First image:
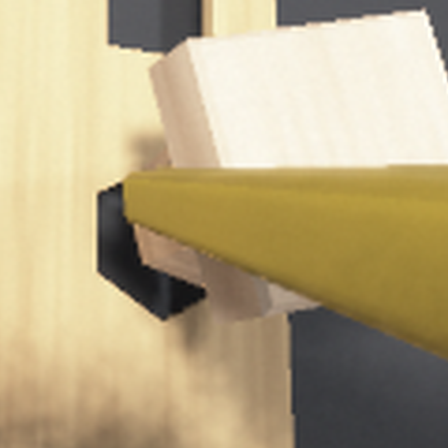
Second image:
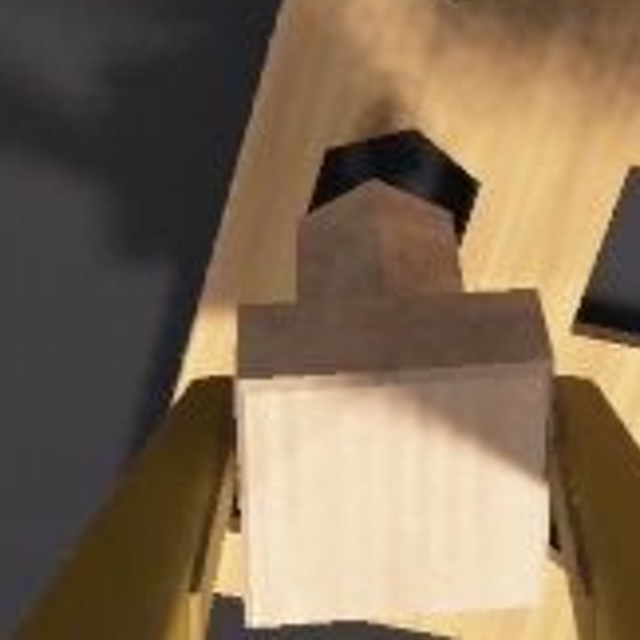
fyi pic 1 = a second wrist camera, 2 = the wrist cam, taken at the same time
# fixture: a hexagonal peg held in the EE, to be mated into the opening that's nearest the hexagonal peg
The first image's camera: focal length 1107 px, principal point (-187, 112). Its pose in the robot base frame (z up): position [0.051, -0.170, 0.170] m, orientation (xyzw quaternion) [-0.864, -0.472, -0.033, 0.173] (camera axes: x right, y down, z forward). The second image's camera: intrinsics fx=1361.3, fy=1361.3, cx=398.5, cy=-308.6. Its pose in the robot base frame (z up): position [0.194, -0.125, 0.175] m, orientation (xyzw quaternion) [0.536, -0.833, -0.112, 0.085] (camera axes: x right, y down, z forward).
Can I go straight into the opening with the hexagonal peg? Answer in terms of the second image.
Not yet. Swing the hexagonal peg's back end 3° left, pivoting on its leading end. Twist it 15° clockwise, as seen from its back end. Shift the hexagonal peg 2.7 mm right and 2.7 mm closer to the camera. Then slide it straight in.
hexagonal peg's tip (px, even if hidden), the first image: (191, 215)
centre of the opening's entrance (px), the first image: (162, 240)
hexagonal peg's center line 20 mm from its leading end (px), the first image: (260, 189)
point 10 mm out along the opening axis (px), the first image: (196, 230)
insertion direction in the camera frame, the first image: [-0.22, 0.27, 0.94]
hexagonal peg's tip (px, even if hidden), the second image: (373, 248)
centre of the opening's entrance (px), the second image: (391, 205)
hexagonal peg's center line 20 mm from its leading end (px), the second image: (383, 357)
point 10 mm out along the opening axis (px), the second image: (392, 252)
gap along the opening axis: 5.6 mm
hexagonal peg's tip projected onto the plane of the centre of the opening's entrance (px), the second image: (373, 221)
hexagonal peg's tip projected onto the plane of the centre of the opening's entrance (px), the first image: (172, 222)

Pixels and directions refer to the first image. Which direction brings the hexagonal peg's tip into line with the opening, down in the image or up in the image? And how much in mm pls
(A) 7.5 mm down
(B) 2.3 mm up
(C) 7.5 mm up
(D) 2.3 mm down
D

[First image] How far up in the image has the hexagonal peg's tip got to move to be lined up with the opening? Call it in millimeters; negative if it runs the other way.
-2.3
